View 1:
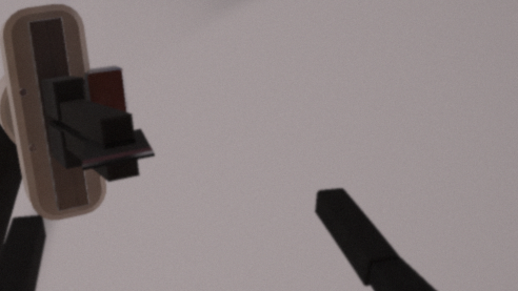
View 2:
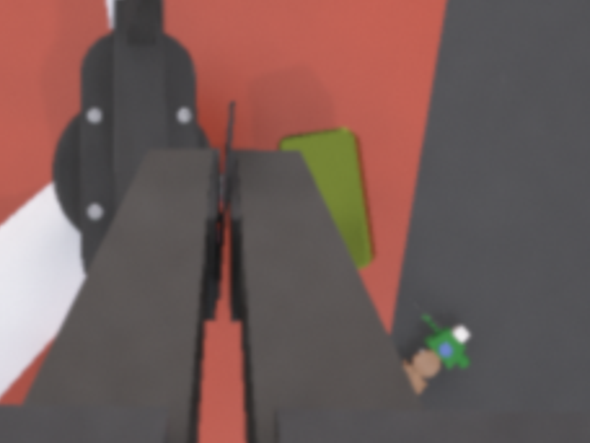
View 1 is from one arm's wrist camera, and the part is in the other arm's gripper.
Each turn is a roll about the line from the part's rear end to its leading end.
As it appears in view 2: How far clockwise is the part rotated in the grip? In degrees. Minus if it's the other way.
+4
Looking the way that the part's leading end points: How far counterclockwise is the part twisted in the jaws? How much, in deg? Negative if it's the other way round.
-4
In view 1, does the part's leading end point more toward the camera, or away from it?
Toward
